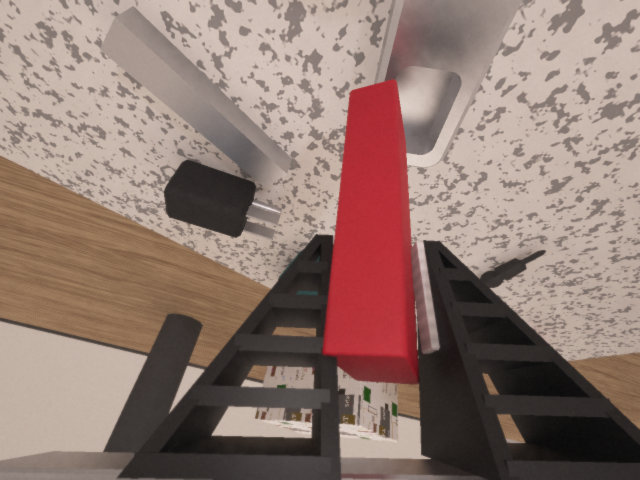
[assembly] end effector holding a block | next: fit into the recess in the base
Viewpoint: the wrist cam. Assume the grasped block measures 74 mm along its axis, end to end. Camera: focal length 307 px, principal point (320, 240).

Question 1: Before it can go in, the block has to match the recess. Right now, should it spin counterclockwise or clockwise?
clockwise

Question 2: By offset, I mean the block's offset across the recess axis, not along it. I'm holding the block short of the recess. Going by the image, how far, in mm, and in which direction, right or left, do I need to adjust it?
11.6 mm, right

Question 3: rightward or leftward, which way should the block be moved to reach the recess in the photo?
rightward

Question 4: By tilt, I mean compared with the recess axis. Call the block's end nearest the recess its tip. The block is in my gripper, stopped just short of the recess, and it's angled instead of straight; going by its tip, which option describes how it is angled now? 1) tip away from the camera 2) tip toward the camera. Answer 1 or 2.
2

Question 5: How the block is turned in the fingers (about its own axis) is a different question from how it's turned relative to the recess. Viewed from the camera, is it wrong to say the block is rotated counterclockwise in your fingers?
No

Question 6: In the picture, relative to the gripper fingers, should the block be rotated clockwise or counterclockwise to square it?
It should be rotated clockwise.

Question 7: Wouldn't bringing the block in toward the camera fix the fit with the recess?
No

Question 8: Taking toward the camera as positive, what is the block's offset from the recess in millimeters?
5.1 mm
